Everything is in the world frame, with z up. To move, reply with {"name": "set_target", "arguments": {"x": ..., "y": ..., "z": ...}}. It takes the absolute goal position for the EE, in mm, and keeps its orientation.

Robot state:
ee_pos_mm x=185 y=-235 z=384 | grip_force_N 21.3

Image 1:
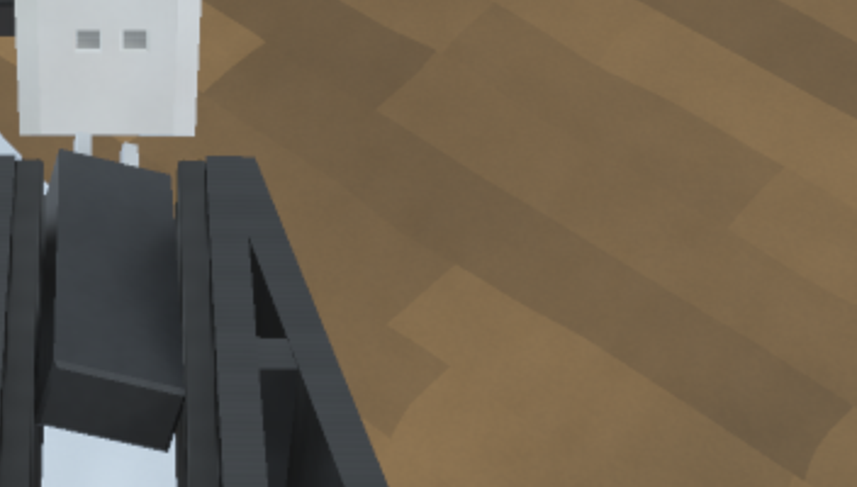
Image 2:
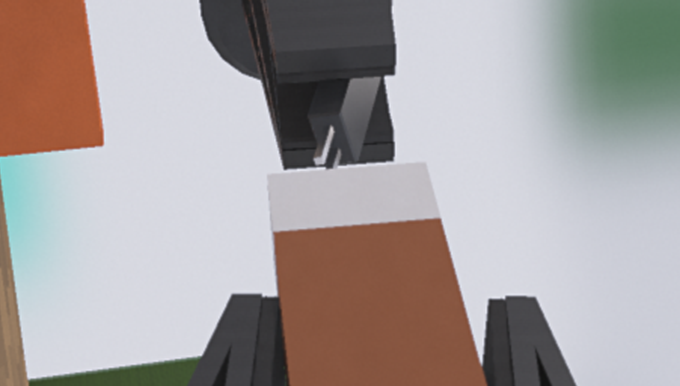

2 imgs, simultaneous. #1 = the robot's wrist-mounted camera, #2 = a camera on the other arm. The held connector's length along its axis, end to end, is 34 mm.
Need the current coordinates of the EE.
x=185 y=-235 z=384
